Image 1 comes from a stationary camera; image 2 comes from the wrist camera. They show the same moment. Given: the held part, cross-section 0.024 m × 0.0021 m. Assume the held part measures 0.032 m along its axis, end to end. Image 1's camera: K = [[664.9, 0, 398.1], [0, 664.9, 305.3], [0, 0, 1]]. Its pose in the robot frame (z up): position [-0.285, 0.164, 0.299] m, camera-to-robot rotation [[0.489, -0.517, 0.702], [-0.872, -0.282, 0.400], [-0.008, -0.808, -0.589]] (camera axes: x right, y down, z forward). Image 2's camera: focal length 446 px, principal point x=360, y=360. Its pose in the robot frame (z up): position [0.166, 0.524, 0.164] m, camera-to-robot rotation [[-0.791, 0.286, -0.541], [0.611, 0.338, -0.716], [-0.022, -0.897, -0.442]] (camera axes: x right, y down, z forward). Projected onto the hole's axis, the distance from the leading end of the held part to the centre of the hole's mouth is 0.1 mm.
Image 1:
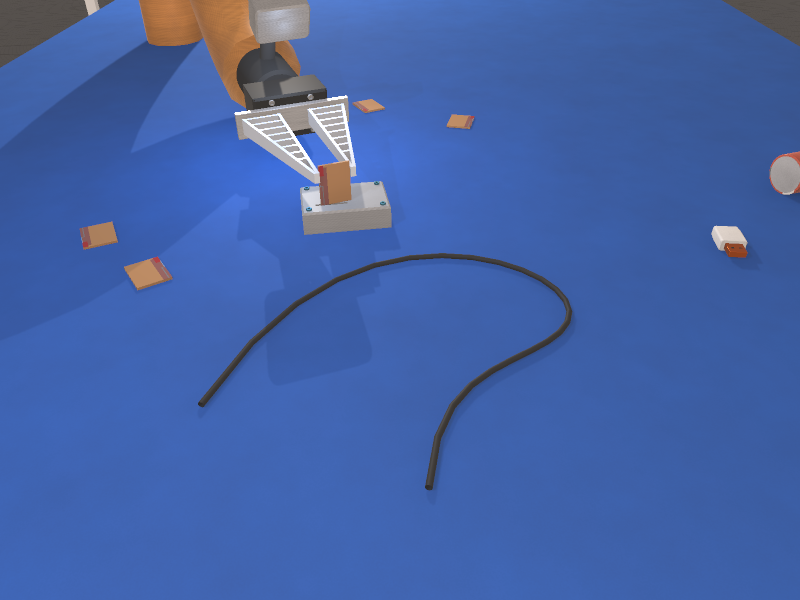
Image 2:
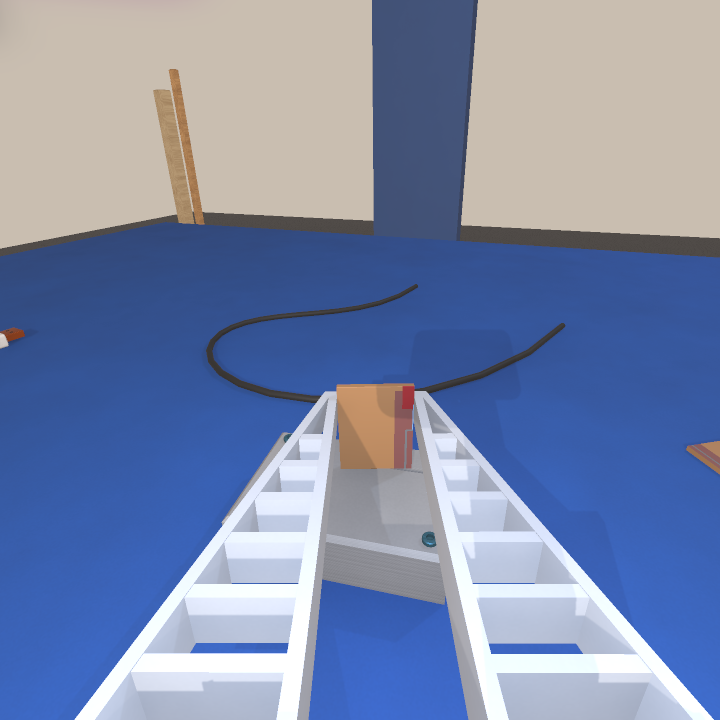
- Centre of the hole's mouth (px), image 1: x=331, y=203
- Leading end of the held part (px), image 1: x=336, y=202
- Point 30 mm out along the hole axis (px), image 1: x=328, y=167
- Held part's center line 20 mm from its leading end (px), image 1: x=334, y=178
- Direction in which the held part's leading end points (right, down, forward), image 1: [0.01, 0.81, 0.59]
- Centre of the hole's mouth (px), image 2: x=387, y=466
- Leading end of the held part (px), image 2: x=376, y=467
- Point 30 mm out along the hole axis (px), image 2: x=388, y=389
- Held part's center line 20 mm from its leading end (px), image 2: x=375, y=417
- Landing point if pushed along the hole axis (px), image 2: x=376, y=467
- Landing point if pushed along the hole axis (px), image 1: x=336, y=202
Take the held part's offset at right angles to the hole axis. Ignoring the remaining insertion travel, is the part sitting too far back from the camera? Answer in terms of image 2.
No.
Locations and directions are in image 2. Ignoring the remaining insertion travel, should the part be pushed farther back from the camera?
Yes.
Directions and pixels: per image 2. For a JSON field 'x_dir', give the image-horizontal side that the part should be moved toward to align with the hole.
right
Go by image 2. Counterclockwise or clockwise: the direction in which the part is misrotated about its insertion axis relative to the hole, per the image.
counterclockwise
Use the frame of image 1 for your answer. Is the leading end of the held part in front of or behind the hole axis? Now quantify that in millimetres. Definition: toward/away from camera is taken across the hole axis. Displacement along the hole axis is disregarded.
Behind, 1.8 mm
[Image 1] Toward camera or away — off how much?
1.8 mm away from the camera.
